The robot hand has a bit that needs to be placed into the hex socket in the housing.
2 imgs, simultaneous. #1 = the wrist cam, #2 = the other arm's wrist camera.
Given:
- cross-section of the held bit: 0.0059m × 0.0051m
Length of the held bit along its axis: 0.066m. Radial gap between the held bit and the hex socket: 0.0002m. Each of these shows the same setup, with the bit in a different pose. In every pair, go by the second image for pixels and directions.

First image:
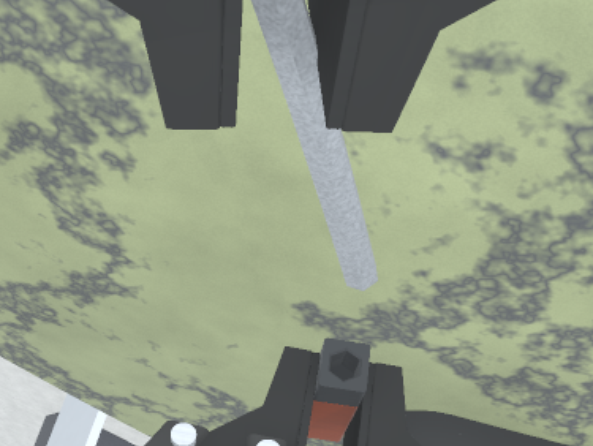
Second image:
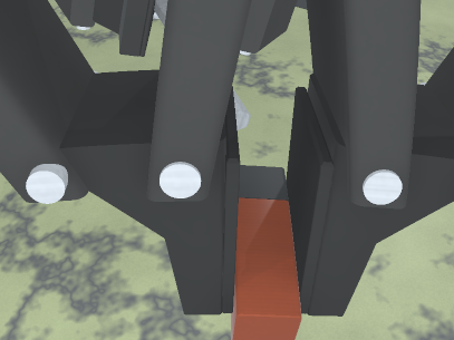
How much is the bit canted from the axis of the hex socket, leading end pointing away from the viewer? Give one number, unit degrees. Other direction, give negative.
+3
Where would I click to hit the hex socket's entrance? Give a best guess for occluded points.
[255, 187]
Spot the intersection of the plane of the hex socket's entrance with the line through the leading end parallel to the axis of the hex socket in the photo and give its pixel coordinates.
[243, 203]
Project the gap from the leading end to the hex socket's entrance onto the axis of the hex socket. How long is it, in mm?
25.6 mm

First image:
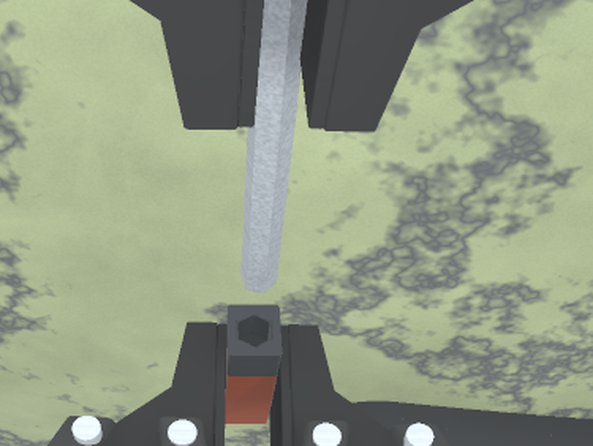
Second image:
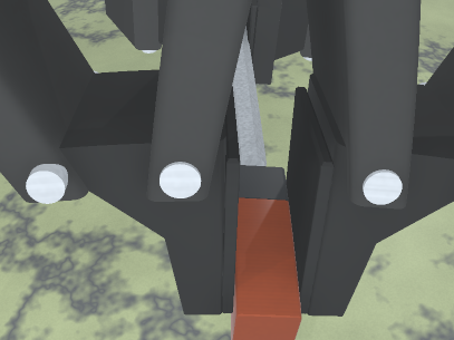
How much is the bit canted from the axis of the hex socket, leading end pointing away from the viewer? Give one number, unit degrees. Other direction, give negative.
+2
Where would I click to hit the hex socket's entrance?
[255, 187]
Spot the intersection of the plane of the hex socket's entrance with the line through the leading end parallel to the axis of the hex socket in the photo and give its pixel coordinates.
[254, 202]
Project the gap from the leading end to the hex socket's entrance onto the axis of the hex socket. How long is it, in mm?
9.8 mm

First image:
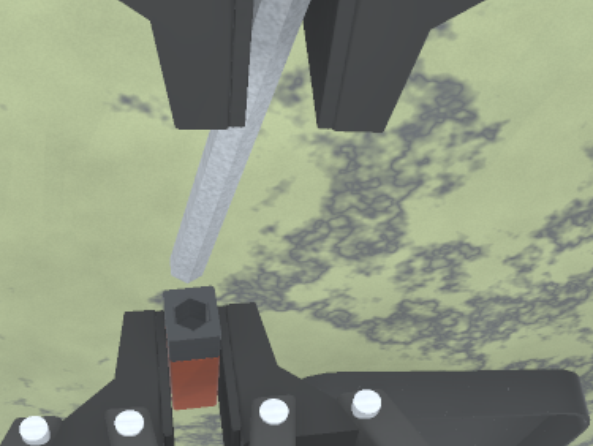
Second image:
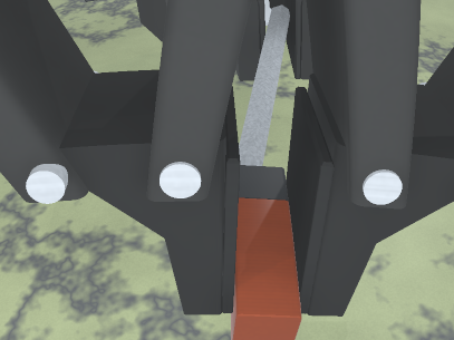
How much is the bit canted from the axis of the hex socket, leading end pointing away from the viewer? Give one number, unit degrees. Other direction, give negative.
+2
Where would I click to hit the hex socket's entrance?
[255, 187]
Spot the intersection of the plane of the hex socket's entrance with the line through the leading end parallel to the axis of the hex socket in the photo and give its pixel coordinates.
[250, 199]
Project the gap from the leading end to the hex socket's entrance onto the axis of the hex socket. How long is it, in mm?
9.2 mm

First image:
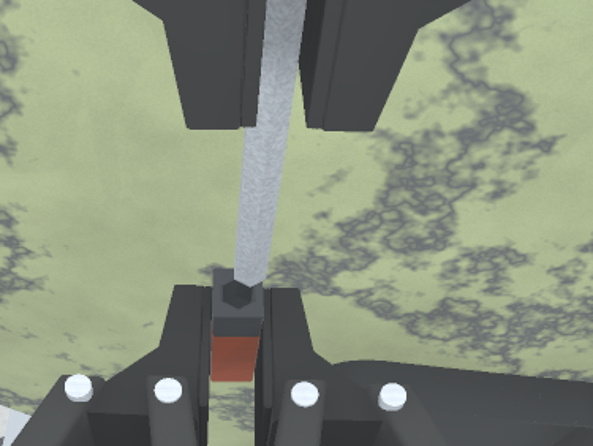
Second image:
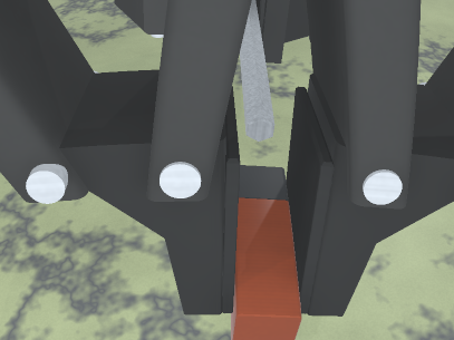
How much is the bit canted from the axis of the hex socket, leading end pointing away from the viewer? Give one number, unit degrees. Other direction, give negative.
0
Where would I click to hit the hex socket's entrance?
[255, 187]
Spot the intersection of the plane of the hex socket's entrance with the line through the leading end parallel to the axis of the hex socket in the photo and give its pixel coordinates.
[264, 174]
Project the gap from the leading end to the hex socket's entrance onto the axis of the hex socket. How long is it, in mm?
12.7 mm
